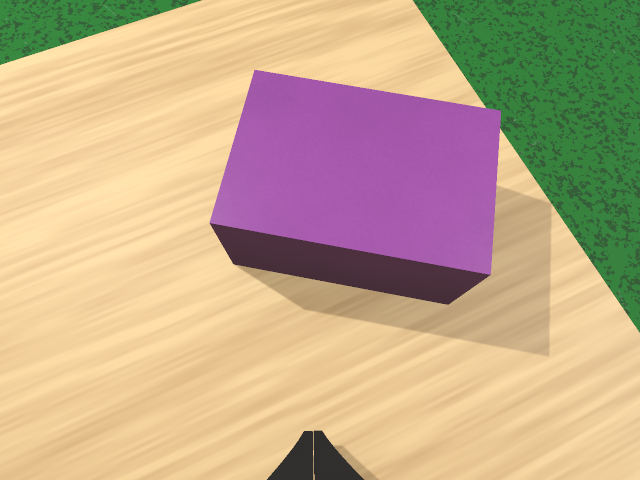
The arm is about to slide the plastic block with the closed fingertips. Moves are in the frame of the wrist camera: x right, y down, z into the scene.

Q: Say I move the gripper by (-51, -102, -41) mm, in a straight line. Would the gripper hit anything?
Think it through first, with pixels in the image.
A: Path of the gripper's tip: (313, 443) to (95, 90)
Height above the table: 8 mm to 80 mm
Nothing is in the way.
Answer: No.

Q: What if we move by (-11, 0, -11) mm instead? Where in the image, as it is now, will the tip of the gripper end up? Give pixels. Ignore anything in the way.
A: (275, 459)
